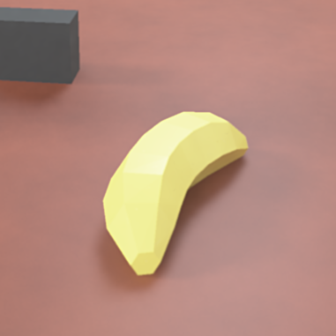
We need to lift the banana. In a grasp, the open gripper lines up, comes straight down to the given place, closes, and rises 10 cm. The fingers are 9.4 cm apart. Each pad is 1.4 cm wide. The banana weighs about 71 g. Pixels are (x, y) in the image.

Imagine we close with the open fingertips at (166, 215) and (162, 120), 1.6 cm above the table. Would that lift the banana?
No
